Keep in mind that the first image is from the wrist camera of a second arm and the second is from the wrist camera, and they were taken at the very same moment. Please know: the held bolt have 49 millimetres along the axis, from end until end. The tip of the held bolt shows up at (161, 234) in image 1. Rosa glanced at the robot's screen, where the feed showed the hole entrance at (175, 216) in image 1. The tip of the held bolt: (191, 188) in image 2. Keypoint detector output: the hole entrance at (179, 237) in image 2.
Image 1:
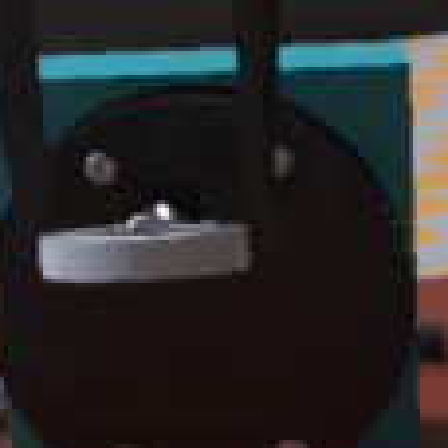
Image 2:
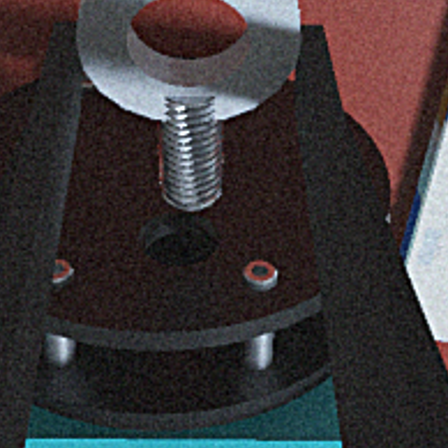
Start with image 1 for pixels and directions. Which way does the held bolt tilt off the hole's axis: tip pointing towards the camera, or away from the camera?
Away
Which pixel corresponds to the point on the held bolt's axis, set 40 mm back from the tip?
(141, 255)
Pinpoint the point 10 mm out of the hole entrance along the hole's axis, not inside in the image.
(170, 231)
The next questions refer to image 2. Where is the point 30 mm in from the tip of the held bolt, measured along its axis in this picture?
(189, 43)
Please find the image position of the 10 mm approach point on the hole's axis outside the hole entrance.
(179, 186)
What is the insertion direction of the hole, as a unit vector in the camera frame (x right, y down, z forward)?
[-0.01, 0.92, 0.40]
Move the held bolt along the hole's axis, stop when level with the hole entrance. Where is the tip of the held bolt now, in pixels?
(190, 234)
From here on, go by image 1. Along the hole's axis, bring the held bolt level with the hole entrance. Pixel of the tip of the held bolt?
(165, 221)
